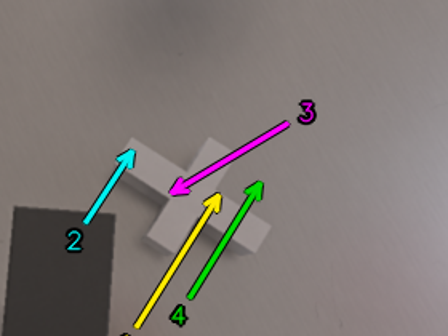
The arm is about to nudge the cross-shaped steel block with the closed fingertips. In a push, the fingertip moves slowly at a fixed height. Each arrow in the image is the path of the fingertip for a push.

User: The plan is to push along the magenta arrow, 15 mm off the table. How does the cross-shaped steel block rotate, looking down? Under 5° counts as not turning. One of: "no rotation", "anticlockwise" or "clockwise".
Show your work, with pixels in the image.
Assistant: The push goes from (286, 124) to (173, 192).
In the image, it goes mostly left.
The center of mass is at (187, 198).
The push's line passes above the center of mass.
Pushing left, above the center of mass, turns it counterclockwise.
Answer: anticlockwise
